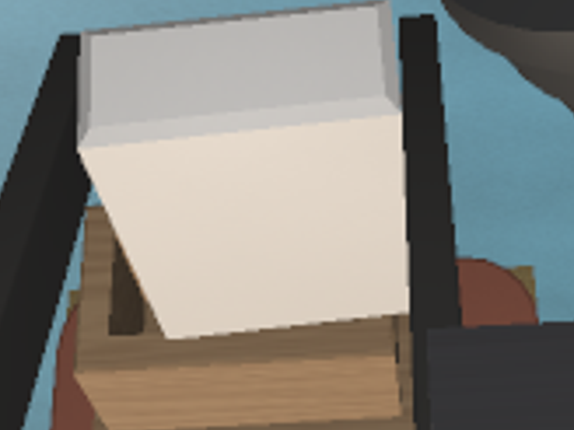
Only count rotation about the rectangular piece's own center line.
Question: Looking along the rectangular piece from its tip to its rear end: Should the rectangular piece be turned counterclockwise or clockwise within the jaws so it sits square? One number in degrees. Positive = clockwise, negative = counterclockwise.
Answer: -3
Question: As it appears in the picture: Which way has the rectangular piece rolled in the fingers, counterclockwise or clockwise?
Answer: counterclockwise
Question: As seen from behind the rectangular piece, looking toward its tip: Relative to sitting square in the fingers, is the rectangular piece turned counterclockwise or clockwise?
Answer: counterclockwise
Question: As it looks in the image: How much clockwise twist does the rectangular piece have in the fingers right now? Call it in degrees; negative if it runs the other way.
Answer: -3
